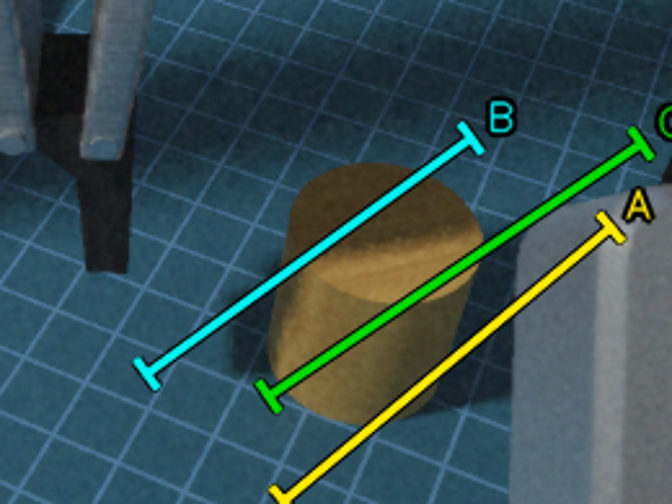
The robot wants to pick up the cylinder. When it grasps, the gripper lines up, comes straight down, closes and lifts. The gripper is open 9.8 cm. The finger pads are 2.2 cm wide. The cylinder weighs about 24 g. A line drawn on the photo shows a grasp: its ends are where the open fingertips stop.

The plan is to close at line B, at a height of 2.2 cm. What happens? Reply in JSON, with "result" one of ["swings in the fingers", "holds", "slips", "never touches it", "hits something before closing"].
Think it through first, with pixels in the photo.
Open fingertips: (146, 374) and (470, 138)
Way in: clear.
The fingers overlap it by 1.6 cm from their tips.
Width at the pads: 3.5 cm
Once gripped, the pads press on it about 10° from head-on.
Weight: about 24 g
Center of mass: (368, 294), 1.1 cm horizontally from the middle of where it's gripped
The pads can hold that.
Answer: {"result": "holds"}
